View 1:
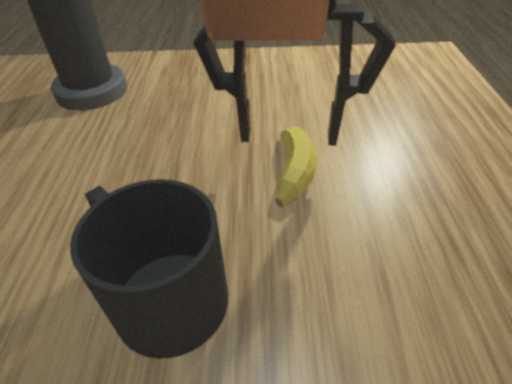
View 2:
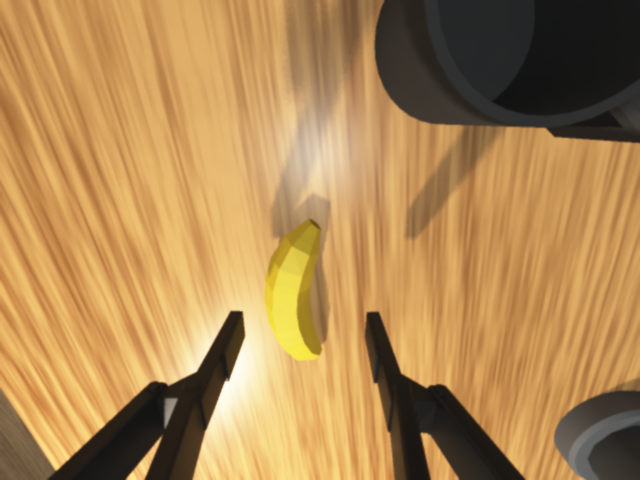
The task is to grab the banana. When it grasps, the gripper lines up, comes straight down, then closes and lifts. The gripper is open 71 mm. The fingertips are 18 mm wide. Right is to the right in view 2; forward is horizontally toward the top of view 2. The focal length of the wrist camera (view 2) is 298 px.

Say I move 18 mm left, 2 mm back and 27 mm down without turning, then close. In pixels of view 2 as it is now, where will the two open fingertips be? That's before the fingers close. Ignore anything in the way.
(228, 300) and (333, 301)

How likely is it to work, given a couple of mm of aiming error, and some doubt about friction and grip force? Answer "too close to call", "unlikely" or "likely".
likely

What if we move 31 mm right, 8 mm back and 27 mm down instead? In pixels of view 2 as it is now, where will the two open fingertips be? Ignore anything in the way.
(300, 307) and (404, 308)

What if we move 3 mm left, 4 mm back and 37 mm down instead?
(253, 295) and (353, 295)
